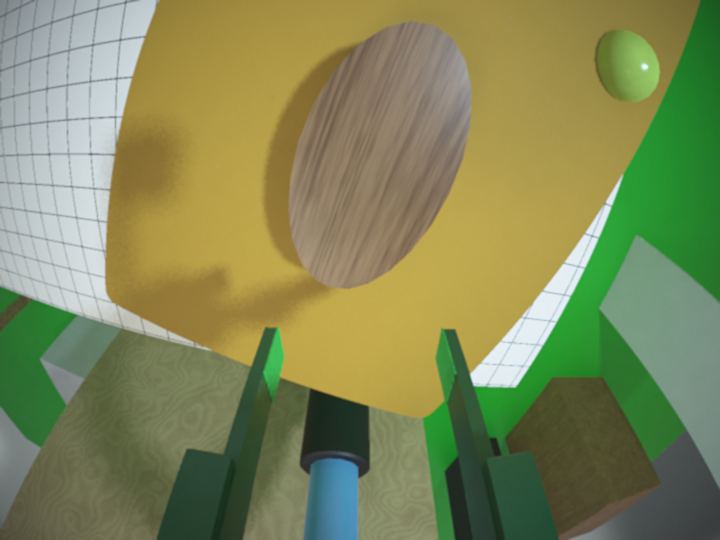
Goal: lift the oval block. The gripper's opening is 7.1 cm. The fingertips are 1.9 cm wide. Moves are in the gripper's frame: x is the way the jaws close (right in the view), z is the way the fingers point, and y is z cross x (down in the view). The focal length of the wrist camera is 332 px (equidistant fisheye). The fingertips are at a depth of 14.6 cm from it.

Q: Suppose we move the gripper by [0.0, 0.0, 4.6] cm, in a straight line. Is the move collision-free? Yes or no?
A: Yes

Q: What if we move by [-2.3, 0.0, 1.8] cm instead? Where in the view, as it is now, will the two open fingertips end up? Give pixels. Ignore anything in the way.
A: [244, 316] and [384, 319]

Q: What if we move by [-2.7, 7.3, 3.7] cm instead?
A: [269, 382] and [373, 385]

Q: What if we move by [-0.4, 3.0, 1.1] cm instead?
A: [285, 369] and [417, 370]

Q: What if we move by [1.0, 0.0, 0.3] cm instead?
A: [304, 338] and [458, 338]

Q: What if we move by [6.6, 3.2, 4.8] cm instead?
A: [409, 329] and [513, 326]

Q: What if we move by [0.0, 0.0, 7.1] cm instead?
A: [304, 265] and [417, 266]

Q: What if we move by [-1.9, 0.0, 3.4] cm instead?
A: [260, 298] and [391, 300]

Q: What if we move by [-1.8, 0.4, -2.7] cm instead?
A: [230, 390] and [403, 397]
